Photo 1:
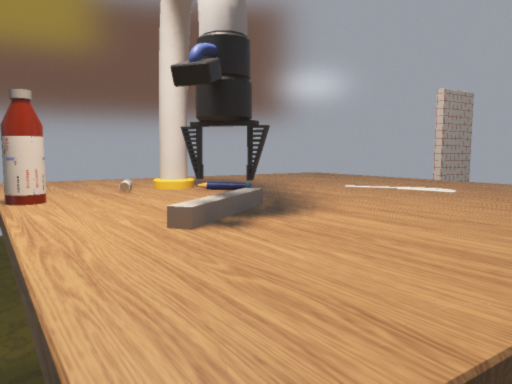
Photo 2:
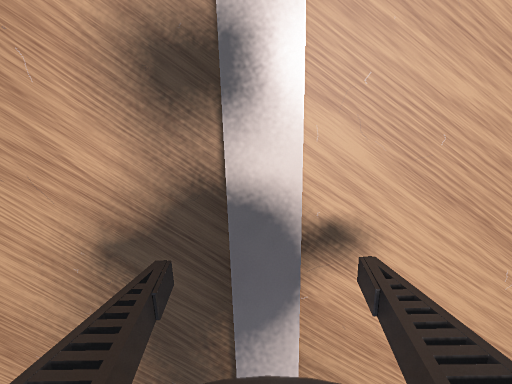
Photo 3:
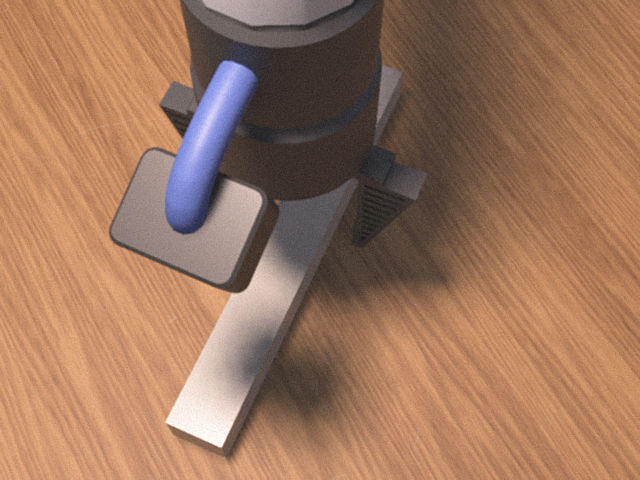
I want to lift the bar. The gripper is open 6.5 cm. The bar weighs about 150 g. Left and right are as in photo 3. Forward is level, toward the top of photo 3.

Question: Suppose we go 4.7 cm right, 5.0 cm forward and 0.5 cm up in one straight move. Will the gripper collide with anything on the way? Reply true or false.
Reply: false
